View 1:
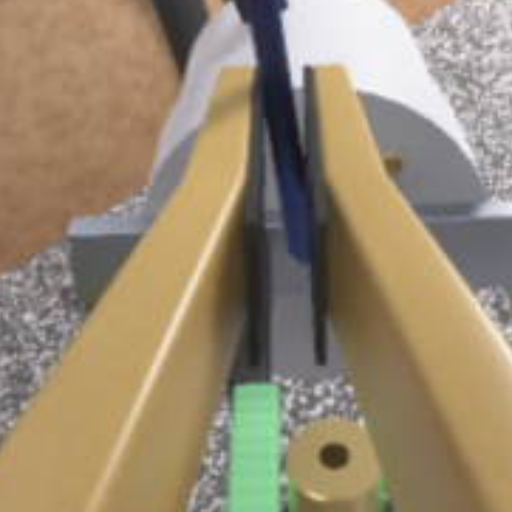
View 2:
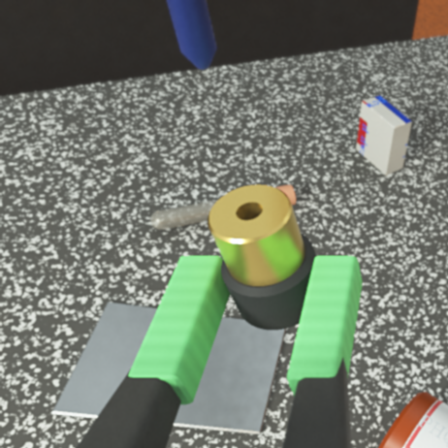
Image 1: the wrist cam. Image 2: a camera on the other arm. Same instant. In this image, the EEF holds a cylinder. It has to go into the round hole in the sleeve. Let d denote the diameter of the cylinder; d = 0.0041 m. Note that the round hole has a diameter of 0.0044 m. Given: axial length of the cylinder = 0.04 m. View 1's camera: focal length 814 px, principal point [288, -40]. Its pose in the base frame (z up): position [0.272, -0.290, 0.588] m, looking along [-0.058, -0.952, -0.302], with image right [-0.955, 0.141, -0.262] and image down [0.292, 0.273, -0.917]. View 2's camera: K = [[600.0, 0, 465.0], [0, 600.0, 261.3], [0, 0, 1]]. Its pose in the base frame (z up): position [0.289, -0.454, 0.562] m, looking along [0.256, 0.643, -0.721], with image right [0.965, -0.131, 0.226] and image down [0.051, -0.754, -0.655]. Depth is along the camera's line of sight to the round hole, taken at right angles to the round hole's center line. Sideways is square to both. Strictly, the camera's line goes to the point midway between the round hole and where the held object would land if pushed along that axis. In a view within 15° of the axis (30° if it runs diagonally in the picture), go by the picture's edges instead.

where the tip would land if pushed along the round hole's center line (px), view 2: [263, 227]
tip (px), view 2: [203, 66]
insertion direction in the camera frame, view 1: [0.04, 0.96, 0.28]
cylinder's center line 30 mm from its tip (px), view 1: [272, 59]
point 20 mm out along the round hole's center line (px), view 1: [331, 338]

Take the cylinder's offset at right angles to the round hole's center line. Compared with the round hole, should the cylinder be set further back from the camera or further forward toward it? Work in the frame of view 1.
Further forward

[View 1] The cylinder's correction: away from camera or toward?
Toward the camera.
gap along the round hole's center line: 29.1 mm

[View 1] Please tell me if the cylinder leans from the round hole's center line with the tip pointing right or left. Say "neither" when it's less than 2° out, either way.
right
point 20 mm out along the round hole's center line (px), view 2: [210, 109]
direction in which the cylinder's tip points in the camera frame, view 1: [0.14, 0.95, 0.28]
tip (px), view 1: [304, 262]
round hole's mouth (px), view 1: [334, 455]
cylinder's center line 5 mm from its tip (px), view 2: [193, 29]
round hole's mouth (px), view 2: [249, 211]
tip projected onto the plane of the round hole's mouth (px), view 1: [311, 433]
